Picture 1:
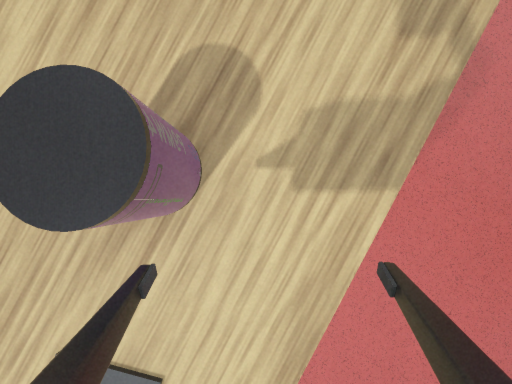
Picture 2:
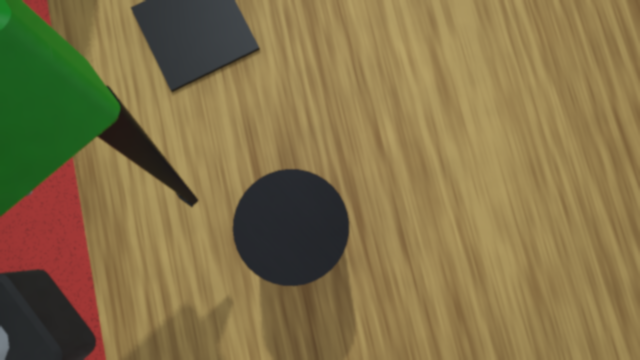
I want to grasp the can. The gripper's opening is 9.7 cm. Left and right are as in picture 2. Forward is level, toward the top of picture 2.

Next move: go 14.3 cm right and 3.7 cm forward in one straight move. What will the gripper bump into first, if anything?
The can
